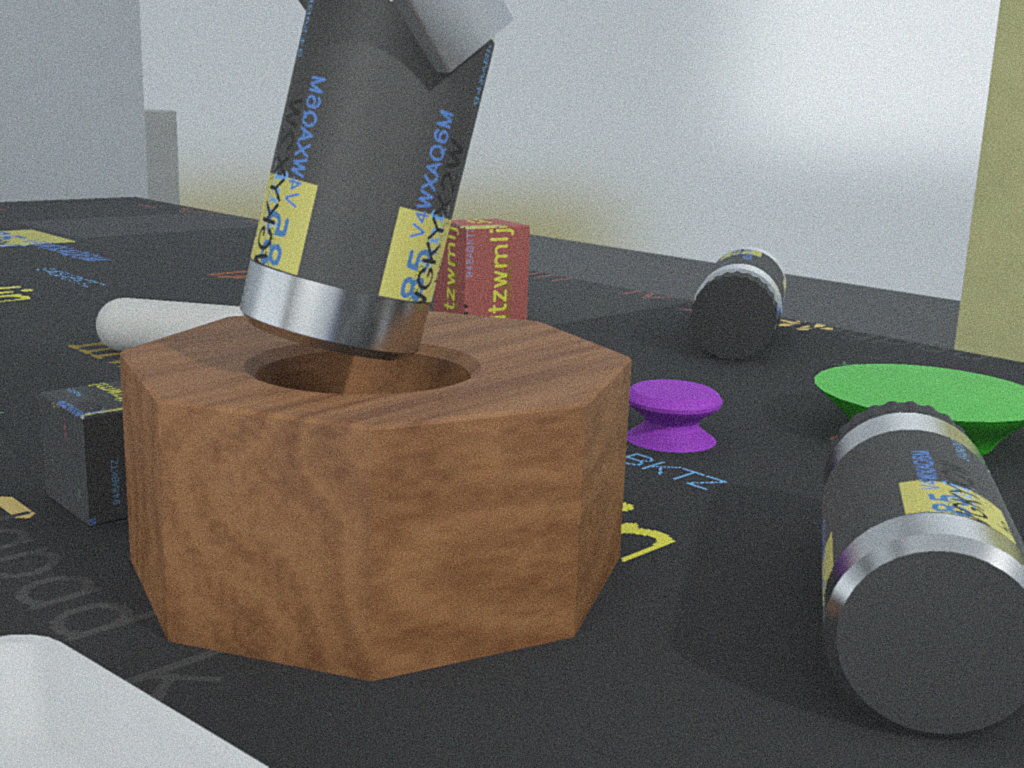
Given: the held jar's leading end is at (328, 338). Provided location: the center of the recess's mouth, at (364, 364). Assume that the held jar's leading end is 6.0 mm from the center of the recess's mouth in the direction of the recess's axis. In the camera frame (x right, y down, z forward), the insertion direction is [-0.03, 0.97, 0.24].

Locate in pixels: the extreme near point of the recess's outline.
(366, 391)
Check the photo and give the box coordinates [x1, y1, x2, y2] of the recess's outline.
[254, 341, 470, 391]
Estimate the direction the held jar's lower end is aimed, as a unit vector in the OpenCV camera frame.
[-0.25, 0.96, 0.13]
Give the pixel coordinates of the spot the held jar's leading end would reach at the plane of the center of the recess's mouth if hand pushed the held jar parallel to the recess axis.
(328, 369)
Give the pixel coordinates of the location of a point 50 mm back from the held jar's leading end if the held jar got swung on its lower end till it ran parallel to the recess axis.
(326, 69)
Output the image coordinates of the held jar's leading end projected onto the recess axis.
(364, 334)
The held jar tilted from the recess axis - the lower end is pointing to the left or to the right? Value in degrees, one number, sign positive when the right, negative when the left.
-13
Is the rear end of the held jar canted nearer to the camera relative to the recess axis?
no
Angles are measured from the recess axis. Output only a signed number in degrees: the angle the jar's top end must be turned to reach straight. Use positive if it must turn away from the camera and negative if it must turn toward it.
-4
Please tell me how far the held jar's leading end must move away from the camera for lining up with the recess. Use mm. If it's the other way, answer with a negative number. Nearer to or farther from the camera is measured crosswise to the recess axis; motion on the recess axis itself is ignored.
3.9
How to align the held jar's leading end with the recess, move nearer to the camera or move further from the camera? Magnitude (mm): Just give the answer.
further, 3.9 mm
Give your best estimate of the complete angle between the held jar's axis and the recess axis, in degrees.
14°
